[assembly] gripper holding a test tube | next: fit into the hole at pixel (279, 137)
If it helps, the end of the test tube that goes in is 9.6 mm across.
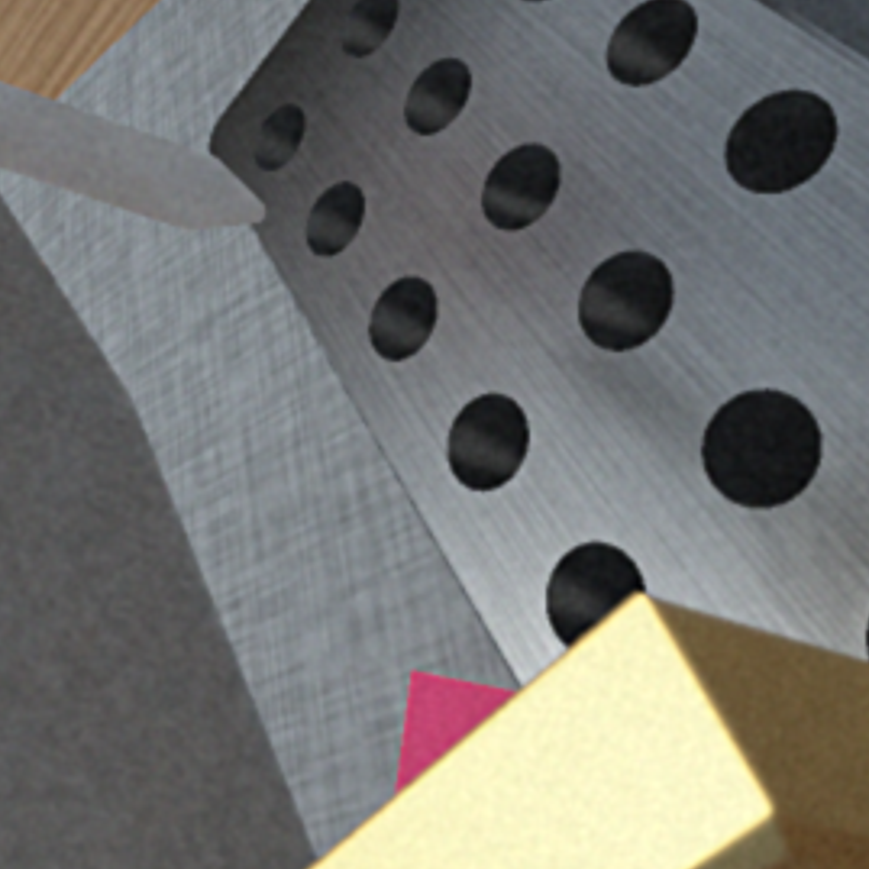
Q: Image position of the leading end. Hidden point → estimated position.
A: [259, 213]
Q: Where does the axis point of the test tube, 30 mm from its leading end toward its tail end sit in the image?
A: [39, 138]
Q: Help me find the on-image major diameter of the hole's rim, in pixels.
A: 74 px
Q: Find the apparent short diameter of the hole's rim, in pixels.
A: 43 px
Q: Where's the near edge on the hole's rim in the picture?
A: [299, 145]
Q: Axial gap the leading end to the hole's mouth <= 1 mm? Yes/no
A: no
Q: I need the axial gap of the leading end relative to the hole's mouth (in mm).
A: 25.7 mm
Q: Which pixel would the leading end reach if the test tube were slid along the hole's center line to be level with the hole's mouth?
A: [423, 288]
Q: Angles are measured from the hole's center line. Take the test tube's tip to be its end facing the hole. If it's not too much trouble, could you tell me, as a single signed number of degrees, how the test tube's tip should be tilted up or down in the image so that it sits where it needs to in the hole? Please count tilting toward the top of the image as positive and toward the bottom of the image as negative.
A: -5°
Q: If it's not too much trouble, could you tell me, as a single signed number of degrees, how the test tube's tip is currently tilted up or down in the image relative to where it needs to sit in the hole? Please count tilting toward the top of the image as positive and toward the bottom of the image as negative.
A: +5°
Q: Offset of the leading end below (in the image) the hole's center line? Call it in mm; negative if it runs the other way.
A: 10.5
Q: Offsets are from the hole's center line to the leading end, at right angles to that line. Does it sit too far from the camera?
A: No.
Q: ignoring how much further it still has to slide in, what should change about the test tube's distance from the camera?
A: make it farther
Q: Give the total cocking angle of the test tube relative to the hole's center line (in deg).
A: 6 deg
